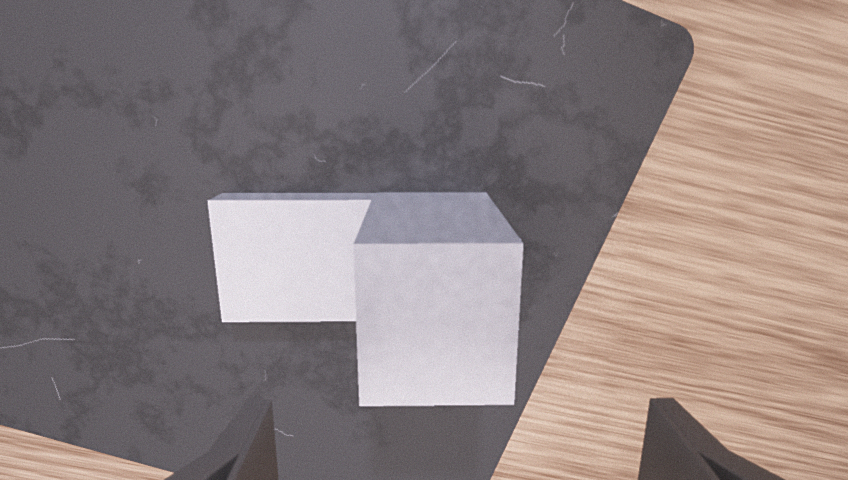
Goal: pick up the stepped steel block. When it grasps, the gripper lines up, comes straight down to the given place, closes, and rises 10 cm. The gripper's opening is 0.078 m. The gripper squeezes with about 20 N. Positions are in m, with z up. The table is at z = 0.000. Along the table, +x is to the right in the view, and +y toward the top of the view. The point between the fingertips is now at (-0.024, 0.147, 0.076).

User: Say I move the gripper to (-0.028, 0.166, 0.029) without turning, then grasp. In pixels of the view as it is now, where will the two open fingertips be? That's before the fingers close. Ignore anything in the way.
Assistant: (299, 281) and (567, 281)

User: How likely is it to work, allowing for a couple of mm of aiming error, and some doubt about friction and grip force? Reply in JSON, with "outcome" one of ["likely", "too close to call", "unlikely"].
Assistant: {"outcome": "likely"}
